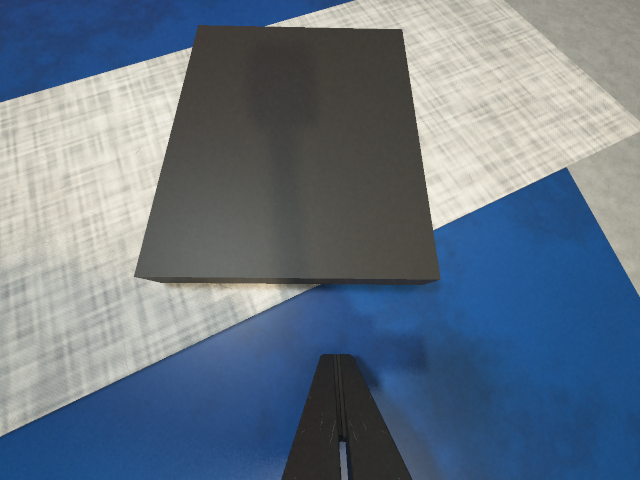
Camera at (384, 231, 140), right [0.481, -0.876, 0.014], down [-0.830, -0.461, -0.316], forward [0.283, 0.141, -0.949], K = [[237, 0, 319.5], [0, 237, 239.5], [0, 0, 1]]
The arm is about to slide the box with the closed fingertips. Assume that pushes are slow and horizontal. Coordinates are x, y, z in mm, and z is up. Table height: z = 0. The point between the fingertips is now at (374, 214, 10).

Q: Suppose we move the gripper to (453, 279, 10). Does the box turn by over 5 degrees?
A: No.

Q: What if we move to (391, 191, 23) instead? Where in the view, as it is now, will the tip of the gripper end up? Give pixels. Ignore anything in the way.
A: (402, 350)

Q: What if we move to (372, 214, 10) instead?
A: (335, 358)

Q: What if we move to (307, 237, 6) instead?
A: (221, 473)
